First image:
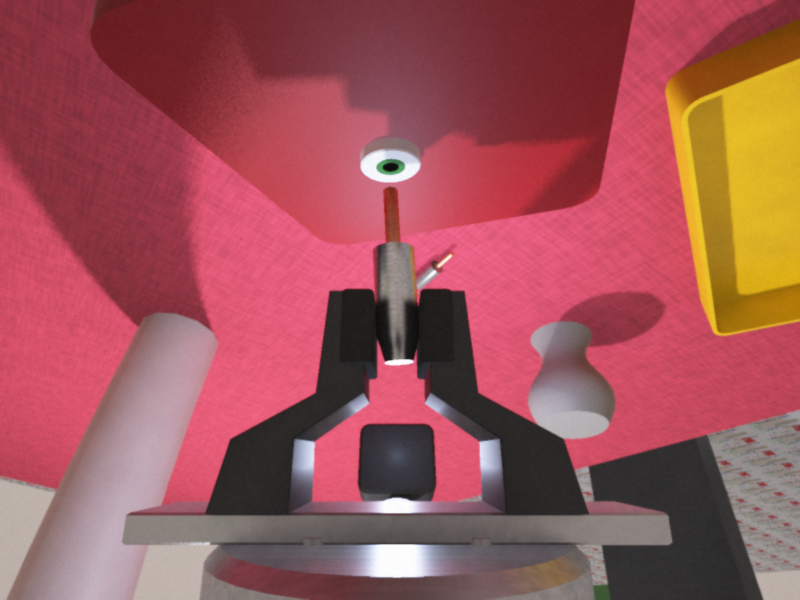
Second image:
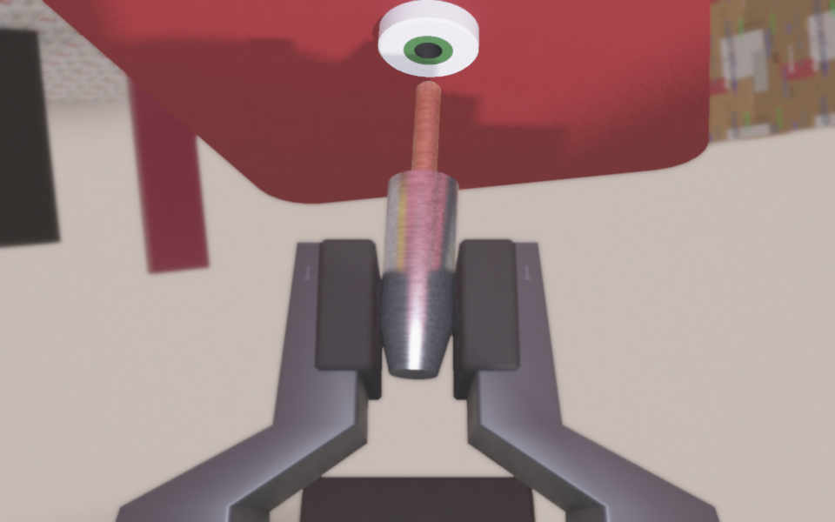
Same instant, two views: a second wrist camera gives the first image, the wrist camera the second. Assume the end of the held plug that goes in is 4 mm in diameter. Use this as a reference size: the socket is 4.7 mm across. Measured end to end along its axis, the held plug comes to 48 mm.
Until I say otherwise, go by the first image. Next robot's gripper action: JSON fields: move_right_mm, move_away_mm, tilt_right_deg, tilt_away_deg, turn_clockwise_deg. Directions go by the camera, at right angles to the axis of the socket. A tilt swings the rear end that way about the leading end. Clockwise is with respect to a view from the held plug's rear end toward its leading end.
{"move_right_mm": 0.3, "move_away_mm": 0.0, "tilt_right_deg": -1, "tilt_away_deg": -1, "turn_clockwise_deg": 0}
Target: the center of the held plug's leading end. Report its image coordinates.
(390, 188)
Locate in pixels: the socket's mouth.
(390, 167)
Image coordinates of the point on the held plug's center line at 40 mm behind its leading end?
(397, 331)
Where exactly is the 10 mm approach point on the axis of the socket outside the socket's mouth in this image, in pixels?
(391, 199)
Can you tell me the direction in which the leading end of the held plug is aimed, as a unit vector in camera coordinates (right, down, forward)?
[-0.05, -0.96, 0.27]
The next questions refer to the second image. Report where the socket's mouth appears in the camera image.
(428, 50)
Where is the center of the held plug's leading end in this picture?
(428, 85)
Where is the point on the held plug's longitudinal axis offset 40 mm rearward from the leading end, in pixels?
(416, 322)
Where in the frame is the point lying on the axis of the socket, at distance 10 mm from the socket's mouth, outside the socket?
(426, 103)
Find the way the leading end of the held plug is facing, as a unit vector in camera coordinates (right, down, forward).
[0.05, -0.94, 0.35]
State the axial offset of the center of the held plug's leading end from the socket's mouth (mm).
6.7 mm
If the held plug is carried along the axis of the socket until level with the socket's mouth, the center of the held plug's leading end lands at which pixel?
(430, 50)
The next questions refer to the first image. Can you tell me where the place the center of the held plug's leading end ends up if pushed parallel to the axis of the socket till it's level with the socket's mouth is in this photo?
(389, 167)
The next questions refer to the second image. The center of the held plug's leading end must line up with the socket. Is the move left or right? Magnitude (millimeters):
left, 0.3 mm
